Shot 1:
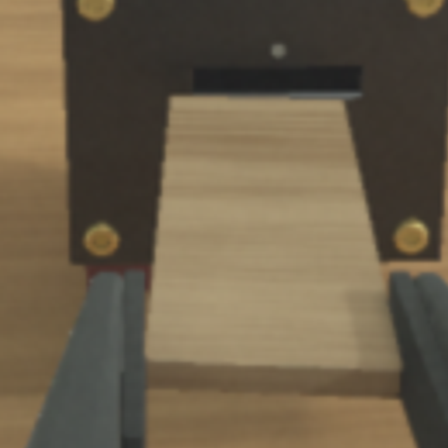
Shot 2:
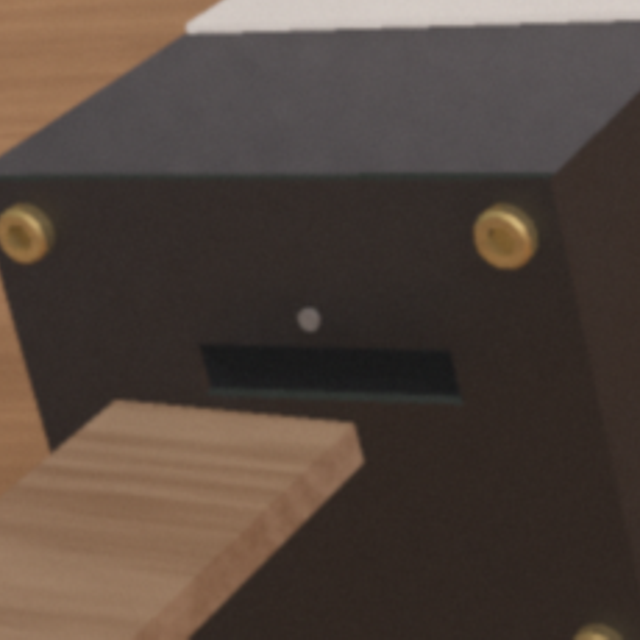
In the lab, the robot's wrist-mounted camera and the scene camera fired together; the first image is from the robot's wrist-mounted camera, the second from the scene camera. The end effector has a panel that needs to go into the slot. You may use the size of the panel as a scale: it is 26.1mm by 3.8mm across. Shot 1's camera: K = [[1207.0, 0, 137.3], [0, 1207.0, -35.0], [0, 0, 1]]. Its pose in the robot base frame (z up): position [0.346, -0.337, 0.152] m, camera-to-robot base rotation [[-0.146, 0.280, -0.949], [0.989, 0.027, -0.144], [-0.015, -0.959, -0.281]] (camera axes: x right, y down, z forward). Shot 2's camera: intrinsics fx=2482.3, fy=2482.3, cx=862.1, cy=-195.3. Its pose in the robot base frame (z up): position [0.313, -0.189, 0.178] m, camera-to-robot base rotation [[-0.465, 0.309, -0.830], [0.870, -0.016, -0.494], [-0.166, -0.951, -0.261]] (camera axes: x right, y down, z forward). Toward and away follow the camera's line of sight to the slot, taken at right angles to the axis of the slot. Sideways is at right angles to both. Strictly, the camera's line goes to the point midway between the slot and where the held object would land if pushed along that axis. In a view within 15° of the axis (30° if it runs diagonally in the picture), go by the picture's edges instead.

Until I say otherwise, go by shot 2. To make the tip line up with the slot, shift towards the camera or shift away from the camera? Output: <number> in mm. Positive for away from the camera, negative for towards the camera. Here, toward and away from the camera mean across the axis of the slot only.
-4

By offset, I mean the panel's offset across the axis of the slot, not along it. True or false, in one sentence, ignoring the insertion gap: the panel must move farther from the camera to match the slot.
False, it must not move farther from the camera.

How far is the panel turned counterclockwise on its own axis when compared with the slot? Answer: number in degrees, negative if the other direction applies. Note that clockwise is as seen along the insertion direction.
-1

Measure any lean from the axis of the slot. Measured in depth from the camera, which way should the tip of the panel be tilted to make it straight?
Away from the camera

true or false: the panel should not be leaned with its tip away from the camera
false
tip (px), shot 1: (256, 108)
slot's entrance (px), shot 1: (277, 82)
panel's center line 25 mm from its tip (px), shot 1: (260, 188)
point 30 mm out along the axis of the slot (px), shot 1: (300, 165)
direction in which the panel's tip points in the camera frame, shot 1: [0.07, -0.31, 0.95]
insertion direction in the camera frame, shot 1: [0.01, -0.28, 0.96]
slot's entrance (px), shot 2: (324, 373)
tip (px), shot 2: (238, 429)
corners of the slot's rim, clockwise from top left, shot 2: (196, 348), (446, 354), (457, 399), (207, 390)
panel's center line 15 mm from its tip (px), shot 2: (128, 529)
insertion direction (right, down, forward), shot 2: [0.34, -0.30, 0.89]
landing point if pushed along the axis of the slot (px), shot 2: (288, 382)
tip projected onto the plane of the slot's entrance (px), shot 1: (251, 88)
